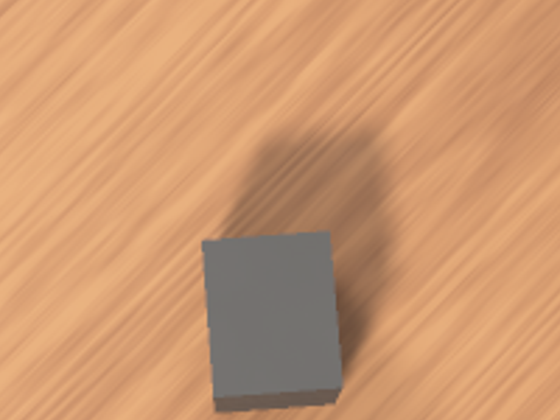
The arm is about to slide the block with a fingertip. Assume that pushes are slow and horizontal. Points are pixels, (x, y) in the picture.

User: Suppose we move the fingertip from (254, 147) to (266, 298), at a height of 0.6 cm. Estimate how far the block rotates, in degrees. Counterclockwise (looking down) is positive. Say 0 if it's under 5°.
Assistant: 0

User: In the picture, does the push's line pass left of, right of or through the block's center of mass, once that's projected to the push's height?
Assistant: Through it

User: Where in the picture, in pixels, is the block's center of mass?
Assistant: (270, 325)

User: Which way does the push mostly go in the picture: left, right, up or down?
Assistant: down
